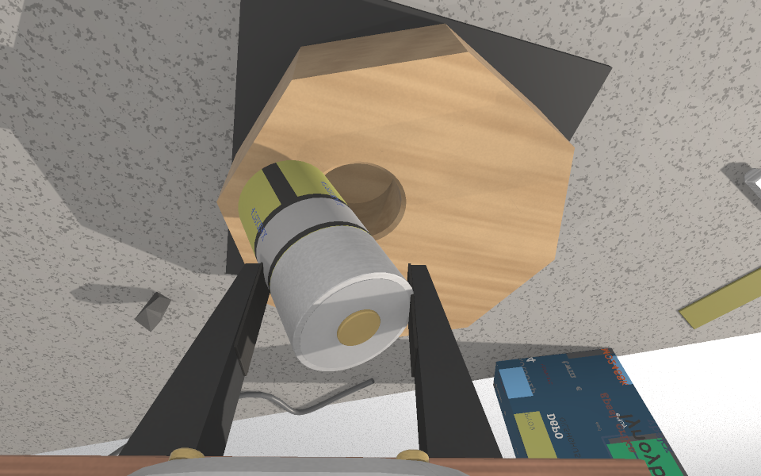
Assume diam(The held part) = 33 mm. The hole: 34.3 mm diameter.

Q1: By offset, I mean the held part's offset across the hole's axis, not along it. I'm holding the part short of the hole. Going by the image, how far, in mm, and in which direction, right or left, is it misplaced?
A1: 25.4 mm, left
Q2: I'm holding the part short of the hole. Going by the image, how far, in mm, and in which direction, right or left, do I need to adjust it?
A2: 25.4 mm, right
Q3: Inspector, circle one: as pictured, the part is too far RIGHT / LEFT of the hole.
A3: Left
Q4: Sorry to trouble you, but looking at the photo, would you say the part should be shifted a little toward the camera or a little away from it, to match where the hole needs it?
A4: away
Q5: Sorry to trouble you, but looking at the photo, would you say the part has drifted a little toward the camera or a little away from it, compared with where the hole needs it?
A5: toward
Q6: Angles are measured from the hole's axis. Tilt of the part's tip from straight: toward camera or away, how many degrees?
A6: Away, 3°
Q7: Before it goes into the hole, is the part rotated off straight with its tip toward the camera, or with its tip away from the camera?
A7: It's rotated with its tip away from the camera.
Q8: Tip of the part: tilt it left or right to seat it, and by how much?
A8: Right by 22°
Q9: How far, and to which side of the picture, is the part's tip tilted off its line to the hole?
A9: 22° to the left
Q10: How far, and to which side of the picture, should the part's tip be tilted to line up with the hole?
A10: 22° to the right
